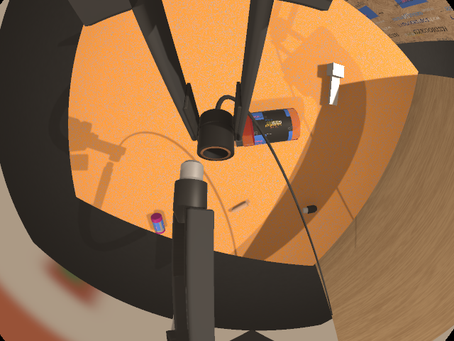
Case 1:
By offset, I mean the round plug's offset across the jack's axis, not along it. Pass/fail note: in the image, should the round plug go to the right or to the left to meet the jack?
To the right
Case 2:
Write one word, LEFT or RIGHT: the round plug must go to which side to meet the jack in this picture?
RIGHT
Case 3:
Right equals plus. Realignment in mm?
14 mm
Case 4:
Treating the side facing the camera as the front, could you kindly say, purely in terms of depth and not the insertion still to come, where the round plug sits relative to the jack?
Behind it
